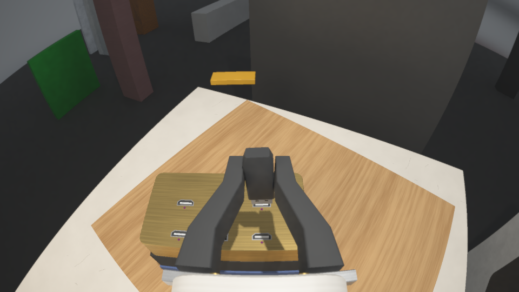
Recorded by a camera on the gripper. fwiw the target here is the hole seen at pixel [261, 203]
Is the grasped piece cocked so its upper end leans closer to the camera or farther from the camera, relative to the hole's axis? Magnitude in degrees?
Farther, 1°
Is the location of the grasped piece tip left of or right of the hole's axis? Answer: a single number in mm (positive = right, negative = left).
+0.3
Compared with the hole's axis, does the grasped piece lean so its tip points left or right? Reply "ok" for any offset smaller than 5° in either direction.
ok
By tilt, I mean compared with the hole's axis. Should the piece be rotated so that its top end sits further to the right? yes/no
yes
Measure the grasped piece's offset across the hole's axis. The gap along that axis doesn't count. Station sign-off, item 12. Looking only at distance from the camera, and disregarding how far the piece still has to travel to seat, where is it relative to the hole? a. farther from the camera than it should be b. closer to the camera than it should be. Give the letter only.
b
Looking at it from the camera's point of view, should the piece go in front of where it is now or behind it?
behind
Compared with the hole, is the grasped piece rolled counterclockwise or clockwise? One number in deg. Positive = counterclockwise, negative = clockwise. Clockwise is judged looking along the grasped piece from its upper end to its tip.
0
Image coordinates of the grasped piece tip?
(262, 201)
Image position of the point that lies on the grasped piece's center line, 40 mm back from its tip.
(258, 162)
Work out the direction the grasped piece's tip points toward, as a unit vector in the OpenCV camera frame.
[0.06, 0.71, 0.71]
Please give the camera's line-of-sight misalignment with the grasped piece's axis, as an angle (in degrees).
32°
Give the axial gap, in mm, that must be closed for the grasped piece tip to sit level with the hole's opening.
43.8 mm
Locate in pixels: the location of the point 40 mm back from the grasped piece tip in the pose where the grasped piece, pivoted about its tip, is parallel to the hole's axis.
(261, 163)
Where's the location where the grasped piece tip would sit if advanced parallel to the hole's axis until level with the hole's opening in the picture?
(262, 228)
